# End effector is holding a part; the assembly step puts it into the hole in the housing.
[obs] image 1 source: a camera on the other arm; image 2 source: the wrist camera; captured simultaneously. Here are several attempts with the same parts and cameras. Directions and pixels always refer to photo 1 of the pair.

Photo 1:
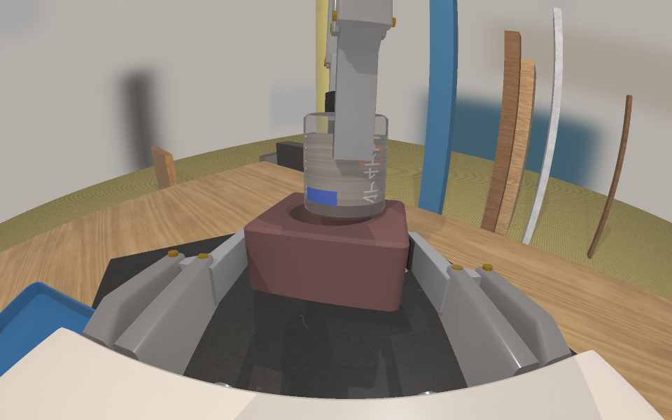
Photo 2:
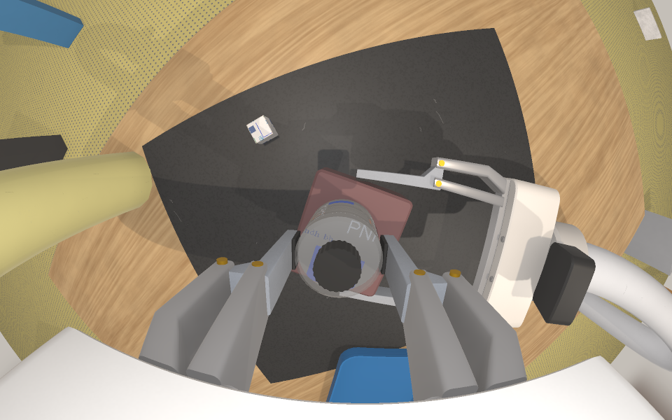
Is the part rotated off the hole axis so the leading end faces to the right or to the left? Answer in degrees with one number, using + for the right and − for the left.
1
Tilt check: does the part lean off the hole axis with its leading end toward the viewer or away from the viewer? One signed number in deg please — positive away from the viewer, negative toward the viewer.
-1
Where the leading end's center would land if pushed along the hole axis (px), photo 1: [344, 209]
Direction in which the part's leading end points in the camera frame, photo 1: [-0.01, 0.96, 0.30]

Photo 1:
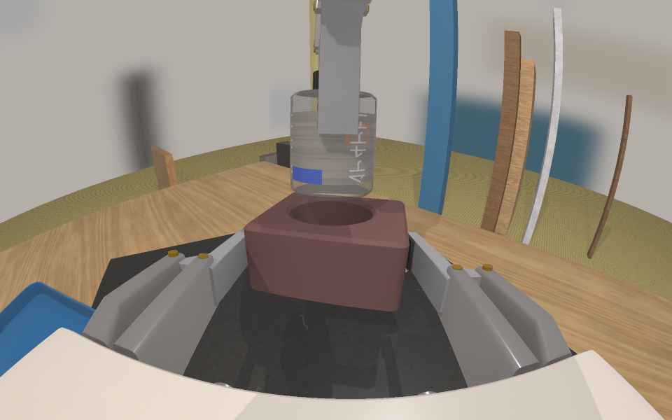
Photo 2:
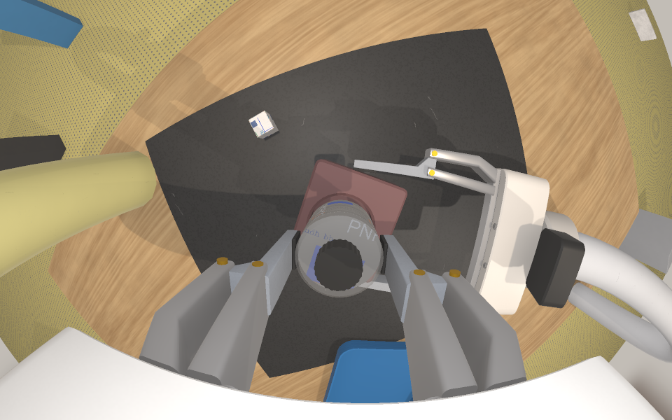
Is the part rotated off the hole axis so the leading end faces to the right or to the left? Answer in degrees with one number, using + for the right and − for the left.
0
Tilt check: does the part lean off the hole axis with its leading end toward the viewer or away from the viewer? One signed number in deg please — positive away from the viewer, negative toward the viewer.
0
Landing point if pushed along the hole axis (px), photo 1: [331, 209]
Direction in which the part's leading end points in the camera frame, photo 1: [-0.02, 0.95, 0.31]
